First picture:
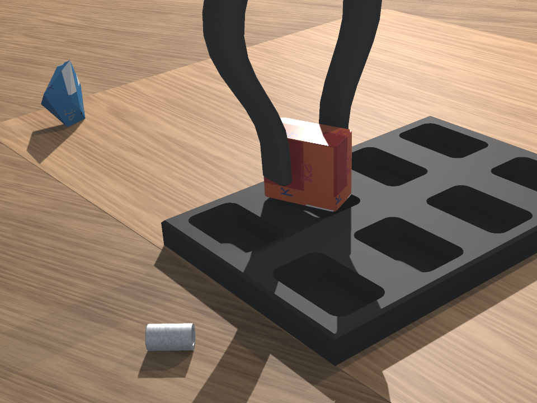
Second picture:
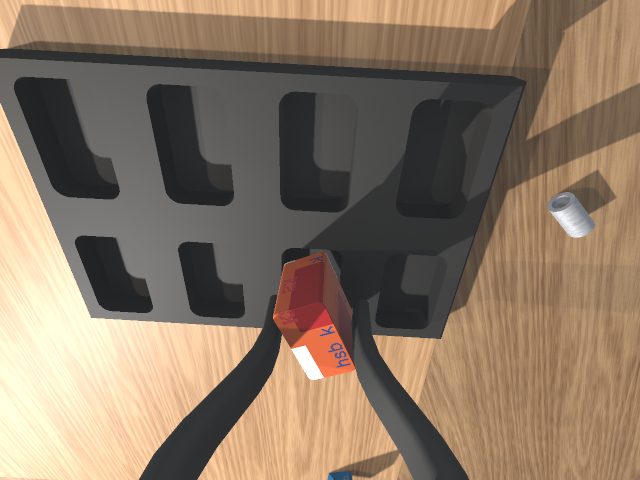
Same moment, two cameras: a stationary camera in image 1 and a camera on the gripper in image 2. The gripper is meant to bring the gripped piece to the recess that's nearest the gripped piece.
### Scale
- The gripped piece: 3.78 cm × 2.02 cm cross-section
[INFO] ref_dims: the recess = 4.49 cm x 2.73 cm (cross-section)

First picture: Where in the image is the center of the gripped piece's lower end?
[307, 194]
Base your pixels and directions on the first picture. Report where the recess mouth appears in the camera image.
[312, 194]
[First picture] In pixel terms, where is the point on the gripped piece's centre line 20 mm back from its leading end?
[307, 157]
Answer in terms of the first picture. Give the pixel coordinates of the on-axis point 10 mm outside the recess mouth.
[311, 175]
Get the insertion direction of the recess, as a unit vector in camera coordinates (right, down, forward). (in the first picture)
[0.06, 0.88, 0.46]
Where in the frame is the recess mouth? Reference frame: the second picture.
[311, 288]
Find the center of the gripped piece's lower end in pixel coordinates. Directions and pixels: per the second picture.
[319, 289]
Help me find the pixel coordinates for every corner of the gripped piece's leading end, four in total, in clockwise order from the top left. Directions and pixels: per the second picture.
[282, 263], [325, 250], [353, 313], [314, 323]
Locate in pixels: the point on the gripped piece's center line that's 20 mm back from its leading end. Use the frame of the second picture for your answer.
[317, 320]
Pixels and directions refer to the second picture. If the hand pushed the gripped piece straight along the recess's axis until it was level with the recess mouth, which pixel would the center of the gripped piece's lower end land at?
[319, 287]
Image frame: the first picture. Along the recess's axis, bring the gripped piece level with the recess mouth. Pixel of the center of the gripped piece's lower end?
[308, 197]
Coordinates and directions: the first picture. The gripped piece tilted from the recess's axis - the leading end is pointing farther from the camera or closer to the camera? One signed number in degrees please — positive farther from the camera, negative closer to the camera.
+2
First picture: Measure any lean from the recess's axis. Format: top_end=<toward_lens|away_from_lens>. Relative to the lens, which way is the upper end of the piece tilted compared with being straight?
top_end=toward_lens
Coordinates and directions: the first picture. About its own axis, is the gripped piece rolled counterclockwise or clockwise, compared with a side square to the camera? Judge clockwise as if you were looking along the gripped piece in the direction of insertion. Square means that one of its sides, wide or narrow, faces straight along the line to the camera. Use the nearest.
clockwise
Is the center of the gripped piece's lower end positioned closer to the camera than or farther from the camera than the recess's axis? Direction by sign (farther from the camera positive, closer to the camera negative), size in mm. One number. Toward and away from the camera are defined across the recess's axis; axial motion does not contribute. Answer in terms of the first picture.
-3.4
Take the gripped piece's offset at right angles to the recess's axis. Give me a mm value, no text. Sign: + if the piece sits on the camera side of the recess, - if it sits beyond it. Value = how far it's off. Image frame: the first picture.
3.4
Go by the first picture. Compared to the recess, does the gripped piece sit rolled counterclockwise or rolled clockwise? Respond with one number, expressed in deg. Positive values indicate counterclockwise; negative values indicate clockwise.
+24
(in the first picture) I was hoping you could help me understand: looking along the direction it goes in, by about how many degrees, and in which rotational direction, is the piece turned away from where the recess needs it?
24° counterclockwise
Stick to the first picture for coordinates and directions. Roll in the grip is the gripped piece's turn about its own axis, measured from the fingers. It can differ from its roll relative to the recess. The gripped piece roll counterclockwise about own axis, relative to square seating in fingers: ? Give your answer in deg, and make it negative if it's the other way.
+24
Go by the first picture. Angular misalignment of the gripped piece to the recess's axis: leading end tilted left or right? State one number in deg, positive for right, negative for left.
-1
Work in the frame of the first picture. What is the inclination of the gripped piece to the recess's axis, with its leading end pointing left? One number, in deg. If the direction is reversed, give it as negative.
+1
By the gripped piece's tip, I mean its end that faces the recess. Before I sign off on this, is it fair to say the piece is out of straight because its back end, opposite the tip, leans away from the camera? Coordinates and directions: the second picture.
No
